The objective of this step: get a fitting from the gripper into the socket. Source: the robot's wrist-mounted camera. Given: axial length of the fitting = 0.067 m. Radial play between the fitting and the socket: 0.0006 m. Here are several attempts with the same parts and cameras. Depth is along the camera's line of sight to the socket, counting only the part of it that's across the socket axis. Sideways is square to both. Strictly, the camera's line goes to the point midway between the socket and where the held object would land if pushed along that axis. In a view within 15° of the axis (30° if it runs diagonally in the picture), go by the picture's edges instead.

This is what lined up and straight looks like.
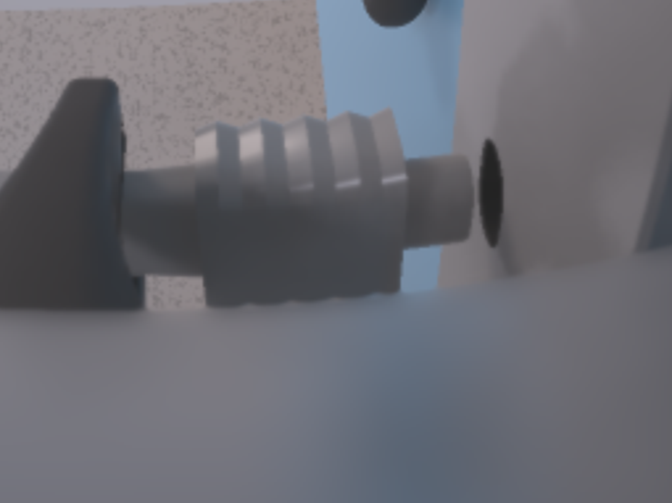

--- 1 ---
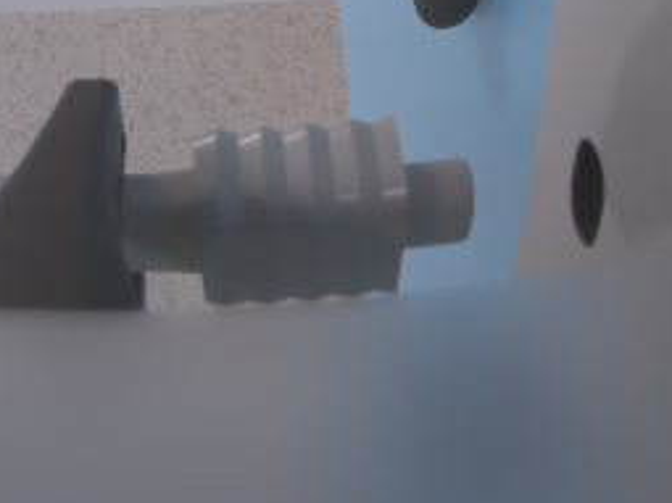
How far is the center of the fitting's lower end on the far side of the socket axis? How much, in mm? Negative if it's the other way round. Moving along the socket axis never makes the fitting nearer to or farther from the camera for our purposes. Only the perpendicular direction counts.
0.9
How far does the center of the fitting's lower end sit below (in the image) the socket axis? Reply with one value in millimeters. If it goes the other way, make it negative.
-1.1
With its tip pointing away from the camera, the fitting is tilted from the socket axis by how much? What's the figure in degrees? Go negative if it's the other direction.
0
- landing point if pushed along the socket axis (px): (582, 181)

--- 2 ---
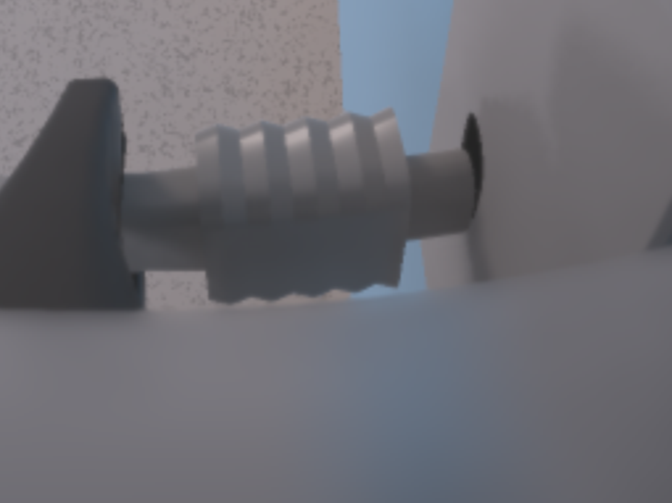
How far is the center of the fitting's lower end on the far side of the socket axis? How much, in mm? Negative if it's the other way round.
1.9
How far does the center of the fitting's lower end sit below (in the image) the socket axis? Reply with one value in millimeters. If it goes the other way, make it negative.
2.1
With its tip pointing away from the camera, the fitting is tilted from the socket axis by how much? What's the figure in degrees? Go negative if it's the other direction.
2
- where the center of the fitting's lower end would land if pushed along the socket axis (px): (468, 190)

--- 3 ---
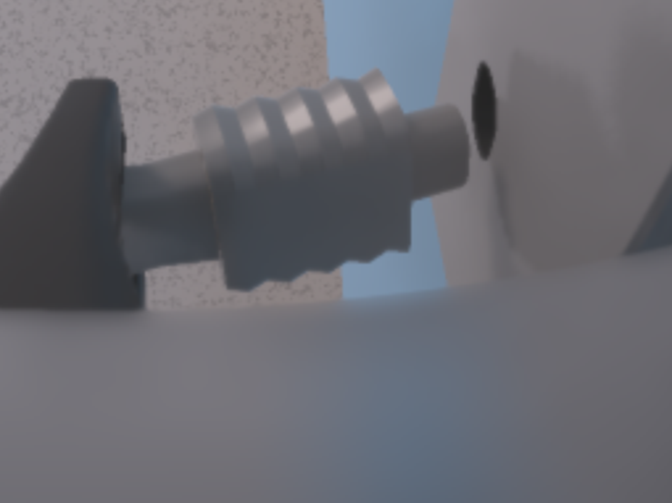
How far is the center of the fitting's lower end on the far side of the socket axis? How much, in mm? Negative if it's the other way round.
-1.6
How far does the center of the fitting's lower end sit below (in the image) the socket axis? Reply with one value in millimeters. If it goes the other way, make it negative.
2.7
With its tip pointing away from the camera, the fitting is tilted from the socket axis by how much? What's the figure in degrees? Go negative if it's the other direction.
6
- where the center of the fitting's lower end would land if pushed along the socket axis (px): (490, 140)

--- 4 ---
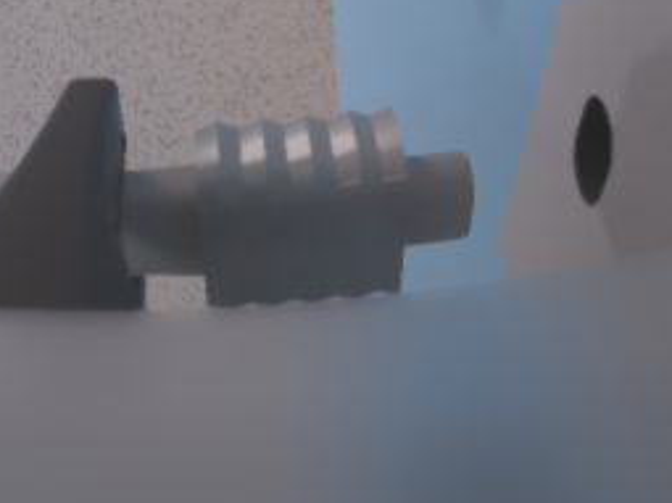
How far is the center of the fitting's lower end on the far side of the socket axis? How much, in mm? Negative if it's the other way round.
4.5
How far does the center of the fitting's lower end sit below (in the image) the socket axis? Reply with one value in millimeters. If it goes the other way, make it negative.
2.4
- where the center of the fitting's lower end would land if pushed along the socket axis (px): (577, 180)

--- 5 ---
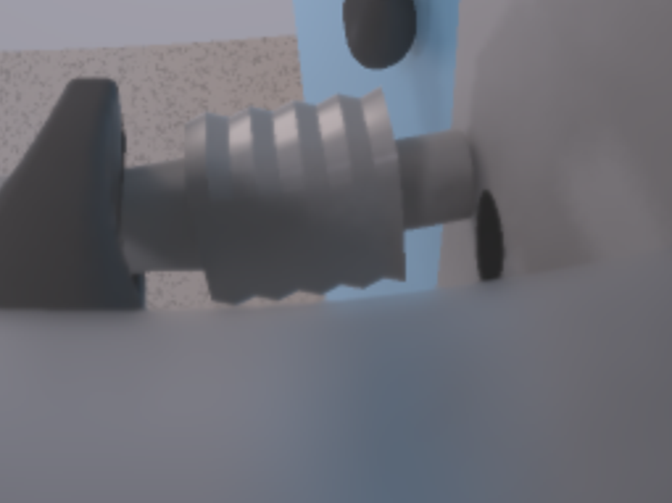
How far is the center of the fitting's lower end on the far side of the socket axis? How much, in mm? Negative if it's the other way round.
2.4
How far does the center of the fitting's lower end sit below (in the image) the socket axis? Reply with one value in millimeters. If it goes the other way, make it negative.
-6.6
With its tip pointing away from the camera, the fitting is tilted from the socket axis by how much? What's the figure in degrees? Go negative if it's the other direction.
-5
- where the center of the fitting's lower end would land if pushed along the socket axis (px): (472, 172)

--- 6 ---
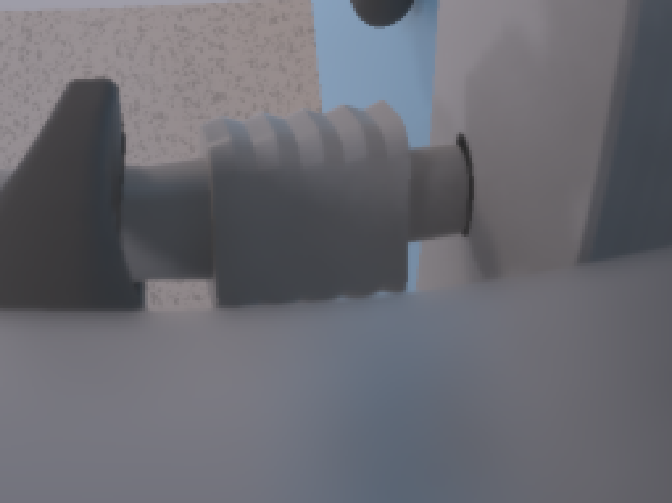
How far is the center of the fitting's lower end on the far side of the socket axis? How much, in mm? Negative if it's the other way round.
-0.2
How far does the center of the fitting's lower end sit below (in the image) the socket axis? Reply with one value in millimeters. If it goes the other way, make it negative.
0.2
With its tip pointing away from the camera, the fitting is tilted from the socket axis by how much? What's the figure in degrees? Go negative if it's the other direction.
8
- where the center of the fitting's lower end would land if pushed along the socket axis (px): (463, 187)

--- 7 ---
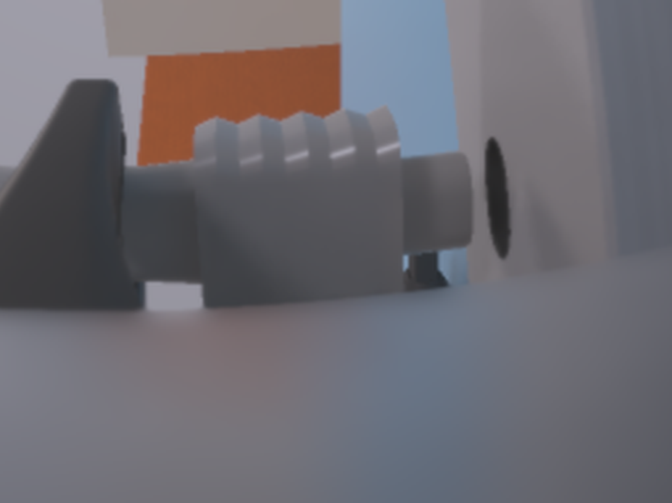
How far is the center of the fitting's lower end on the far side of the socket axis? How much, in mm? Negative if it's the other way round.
2.4
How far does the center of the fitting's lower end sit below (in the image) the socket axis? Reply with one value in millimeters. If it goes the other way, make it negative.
-0.3
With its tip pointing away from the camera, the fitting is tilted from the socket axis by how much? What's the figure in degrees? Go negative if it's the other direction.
-1
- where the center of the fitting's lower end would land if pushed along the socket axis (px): (490, 195)
